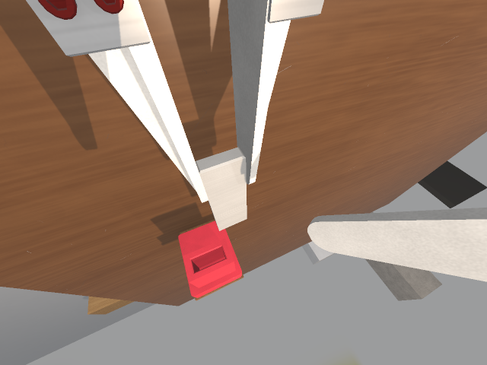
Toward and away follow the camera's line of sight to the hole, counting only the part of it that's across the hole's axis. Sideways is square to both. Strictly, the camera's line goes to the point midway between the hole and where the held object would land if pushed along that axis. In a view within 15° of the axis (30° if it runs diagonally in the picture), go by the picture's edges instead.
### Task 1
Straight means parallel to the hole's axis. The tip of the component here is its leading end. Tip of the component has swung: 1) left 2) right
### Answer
2

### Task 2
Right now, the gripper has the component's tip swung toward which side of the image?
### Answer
Right

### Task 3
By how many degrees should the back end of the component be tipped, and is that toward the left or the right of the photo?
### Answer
1.5°, toward the right.

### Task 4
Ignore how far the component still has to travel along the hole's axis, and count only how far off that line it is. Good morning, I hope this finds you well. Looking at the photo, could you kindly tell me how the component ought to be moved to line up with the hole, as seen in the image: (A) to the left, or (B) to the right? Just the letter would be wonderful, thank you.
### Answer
A

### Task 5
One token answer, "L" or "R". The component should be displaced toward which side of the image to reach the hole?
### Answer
L

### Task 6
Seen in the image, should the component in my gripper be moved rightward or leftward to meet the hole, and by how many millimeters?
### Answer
Leftward, 31.9 mm

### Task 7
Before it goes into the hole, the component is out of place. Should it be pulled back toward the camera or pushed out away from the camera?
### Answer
Pulled back

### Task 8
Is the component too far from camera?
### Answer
Yes
